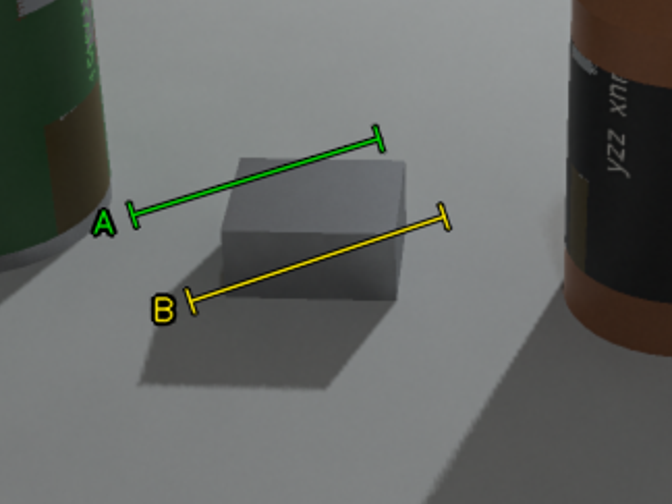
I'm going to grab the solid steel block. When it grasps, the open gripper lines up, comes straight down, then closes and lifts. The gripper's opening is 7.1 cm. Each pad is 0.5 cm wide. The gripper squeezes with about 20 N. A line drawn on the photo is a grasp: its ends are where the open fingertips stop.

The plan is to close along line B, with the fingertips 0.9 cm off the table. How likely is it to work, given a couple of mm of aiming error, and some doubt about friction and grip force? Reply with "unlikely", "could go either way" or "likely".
unlikely
